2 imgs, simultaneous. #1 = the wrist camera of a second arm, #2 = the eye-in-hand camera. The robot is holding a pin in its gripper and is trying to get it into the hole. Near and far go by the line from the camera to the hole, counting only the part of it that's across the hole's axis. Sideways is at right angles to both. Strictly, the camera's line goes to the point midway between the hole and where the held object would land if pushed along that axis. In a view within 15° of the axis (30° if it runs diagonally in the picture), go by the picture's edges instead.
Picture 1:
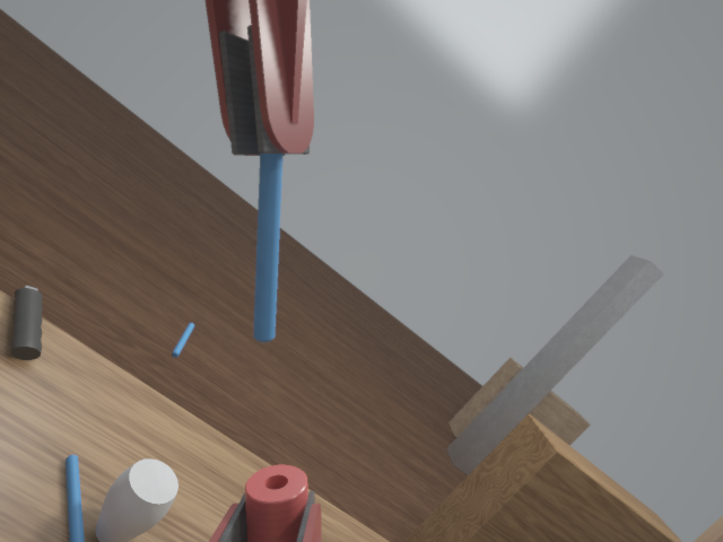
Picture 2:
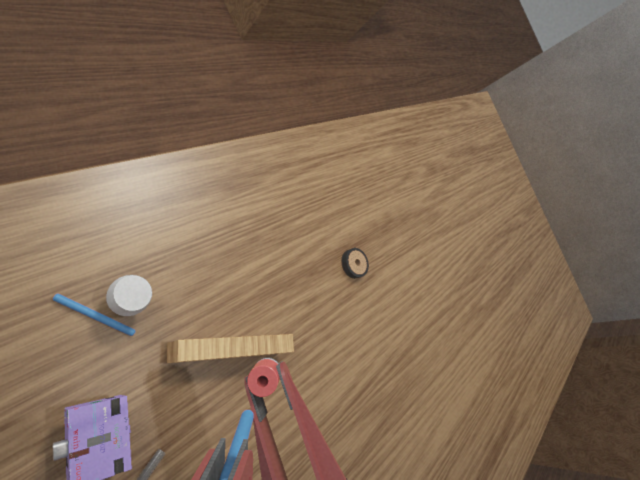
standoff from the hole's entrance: 51 mm
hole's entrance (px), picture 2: (262, 381)
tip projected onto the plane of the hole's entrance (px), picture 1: (269, 488)

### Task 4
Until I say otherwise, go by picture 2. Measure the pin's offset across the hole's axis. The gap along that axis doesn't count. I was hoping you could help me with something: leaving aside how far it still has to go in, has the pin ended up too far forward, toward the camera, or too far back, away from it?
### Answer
back

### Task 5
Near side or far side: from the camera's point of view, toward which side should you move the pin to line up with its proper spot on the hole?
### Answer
Near side
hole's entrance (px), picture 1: (276, 482)
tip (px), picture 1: (264, 340)
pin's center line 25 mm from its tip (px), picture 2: (242, 434)
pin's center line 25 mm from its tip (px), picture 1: (267, 261)
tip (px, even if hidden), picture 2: (247, 415)
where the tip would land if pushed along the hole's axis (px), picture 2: (262, 387)

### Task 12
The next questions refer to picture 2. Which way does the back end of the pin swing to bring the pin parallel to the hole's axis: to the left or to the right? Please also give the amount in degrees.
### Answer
4° left

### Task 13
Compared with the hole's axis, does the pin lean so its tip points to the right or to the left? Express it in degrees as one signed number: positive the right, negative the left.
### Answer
-4

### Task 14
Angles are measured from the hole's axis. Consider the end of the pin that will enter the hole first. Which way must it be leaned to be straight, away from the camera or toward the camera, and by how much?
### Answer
Toward the camera, 3°

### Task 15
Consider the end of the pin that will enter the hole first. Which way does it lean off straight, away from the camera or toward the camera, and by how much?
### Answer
Away from the camera, 3°

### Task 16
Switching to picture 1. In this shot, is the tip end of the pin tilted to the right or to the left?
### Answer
It's tilted to the left.
